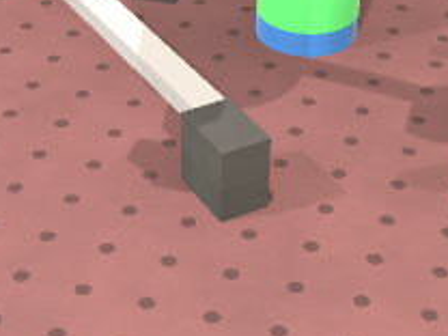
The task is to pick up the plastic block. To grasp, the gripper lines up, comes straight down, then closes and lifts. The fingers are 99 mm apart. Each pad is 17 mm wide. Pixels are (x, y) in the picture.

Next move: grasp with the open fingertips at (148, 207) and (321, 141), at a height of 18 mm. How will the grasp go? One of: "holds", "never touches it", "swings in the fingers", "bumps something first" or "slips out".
holds
